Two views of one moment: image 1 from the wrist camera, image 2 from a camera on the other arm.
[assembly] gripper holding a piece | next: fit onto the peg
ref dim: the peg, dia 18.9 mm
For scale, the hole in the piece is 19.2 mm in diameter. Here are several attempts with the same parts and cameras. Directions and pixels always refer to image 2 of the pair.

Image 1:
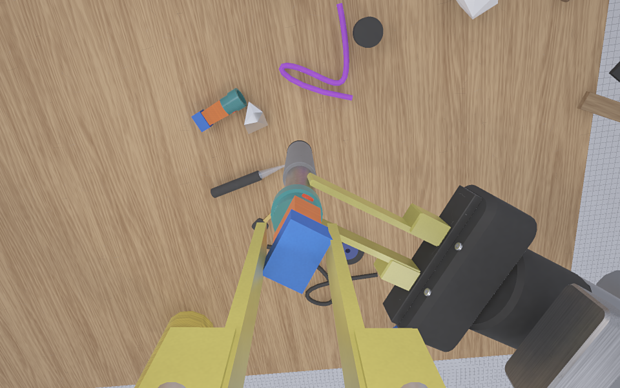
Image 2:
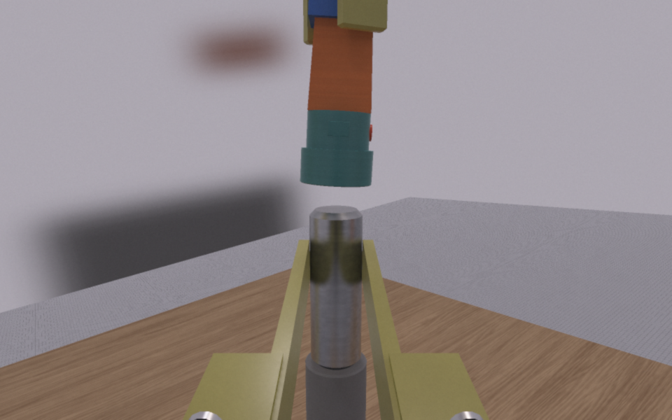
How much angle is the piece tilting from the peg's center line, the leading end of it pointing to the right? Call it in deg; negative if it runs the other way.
-3
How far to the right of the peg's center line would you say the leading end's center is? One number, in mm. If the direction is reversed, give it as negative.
-0.1
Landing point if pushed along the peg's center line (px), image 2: (335,208)
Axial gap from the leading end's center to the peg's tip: 9.0 mm

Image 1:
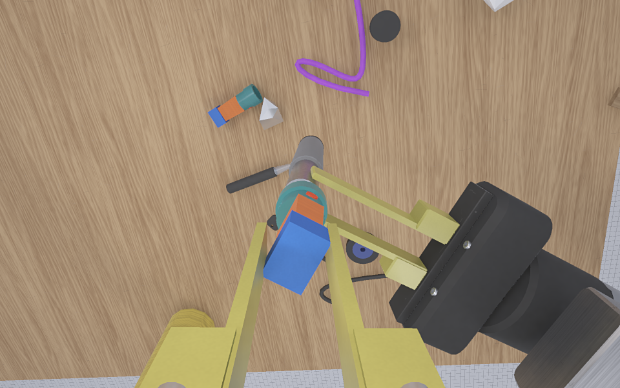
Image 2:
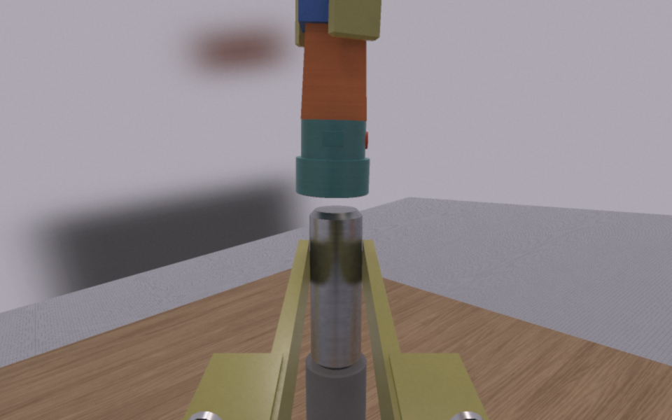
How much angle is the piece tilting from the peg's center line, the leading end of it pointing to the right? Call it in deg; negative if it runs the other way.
-1
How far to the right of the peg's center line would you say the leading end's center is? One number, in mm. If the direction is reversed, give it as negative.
-1.3
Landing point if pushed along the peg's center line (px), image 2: (332,210)
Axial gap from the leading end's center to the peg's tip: 6.3 mm

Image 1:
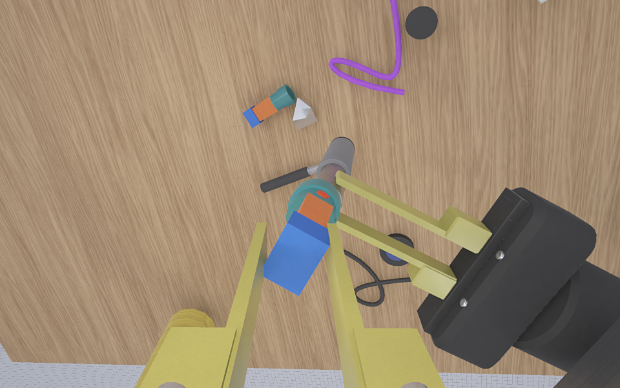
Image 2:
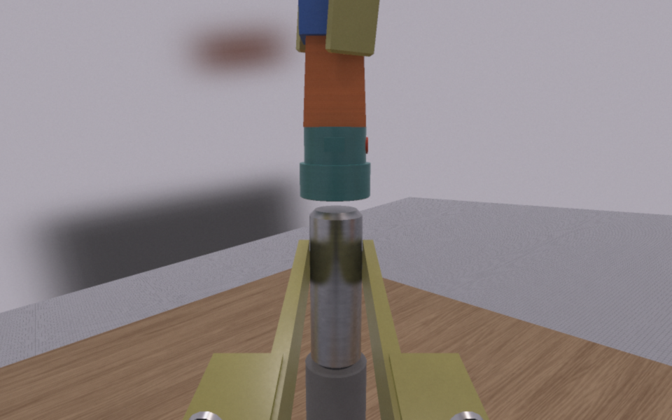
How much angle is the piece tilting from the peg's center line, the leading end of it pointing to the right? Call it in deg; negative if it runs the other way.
0
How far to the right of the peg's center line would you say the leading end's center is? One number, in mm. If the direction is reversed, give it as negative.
-0.3
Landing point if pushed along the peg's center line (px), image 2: (335,207)
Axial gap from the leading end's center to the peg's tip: 4.1 mm

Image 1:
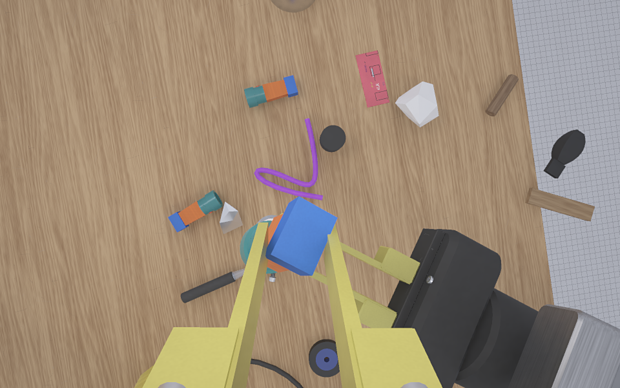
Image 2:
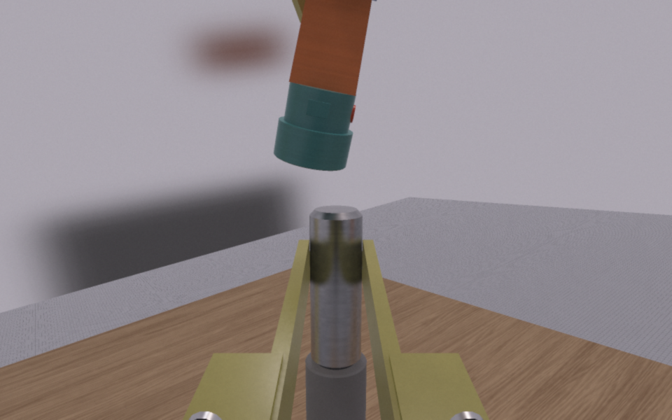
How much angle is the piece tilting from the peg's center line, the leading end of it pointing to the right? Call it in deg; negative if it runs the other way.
-11
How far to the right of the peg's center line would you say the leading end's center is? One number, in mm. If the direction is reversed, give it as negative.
-9.0
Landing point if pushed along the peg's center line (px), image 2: (310,209)
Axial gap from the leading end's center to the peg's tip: 17.5 mm
